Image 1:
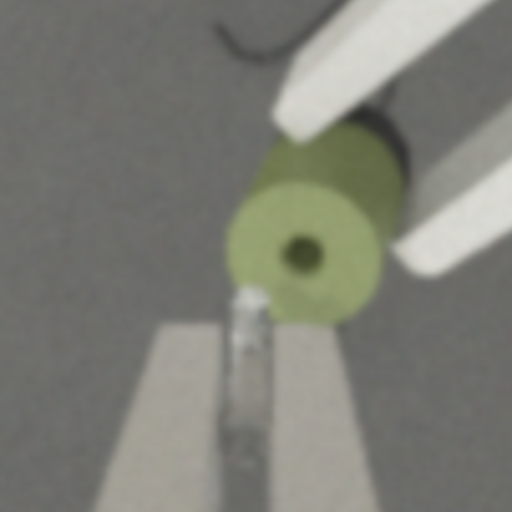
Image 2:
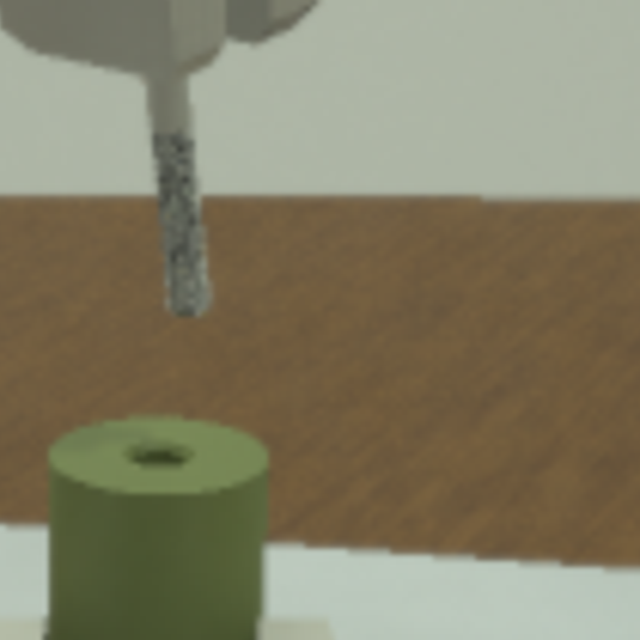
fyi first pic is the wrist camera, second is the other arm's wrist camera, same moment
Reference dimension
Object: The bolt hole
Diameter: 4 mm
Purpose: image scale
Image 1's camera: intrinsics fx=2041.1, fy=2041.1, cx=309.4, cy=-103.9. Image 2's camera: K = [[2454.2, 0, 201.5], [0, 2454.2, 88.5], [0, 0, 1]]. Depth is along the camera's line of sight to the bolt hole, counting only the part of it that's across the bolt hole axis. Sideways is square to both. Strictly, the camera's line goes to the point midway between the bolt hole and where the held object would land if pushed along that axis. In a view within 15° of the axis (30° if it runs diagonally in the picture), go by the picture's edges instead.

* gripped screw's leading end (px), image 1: (252, 299)
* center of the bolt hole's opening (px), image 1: (303, 256)
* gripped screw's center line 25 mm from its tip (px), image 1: (246, 435)
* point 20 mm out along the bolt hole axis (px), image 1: (263, 352)
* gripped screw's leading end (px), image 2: (189, 308)
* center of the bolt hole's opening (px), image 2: (159, 454)
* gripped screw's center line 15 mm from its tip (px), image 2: (168, 104)
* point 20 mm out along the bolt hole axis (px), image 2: (164, 171)
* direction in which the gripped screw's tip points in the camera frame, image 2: [0.09, 0.94, 0.34]
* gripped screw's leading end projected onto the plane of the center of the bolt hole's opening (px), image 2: (186, 443)
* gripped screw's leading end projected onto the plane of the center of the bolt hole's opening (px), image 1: (272, 255)
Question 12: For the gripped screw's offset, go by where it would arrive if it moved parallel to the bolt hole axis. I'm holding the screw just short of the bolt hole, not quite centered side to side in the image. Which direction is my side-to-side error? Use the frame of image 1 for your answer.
Leftward.
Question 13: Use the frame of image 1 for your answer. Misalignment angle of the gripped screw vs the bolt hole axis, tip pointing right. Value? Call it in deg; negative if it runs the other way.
-9
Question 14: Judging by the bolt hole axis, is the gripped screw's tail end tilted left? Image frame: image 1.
no
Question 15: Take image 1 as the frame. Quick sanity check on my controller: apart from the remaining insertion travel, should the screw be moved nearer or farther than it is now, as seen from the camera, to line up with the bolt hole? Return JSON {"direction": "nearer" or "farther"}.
{"direction": "nearer"}
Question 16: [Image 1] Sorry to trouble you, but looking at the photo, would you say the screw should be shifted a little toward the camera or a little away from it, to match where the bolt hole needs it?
toward
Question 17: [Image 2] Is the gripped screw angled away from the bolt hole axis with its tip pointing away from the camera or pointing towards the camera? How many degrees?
away, 8°
